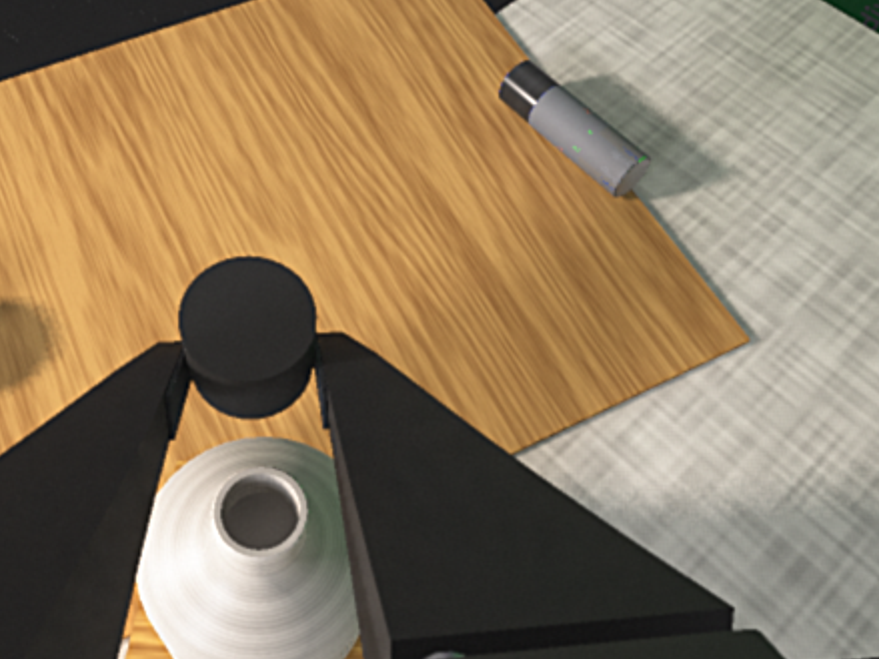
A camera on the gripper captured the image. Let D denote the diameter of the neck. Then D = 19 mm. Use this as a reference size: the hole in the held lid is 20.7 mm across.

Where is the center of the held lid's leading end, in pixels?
[252, 361]
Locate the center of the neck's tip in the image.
[260, 511]
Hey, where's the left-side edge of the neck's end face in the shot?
[211, 514]
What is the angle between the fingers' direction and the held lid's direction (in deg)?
38°
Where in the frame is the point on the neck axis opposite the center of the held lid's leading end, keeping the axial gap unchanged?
[260, 504]
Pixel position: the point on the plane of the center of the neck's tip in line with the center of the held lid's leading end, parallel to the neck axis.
[252, 370]
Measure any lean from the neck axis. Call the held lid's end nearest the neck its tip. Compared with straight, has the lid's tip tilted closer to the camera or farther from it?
Farther from the camera.
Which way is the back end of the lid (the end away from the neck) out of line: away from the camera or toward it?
Toward it
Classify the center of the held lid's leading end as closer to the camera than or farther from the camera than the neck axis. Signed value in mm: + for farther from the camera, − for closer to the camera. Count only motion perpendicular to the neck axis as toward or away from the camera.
30.7
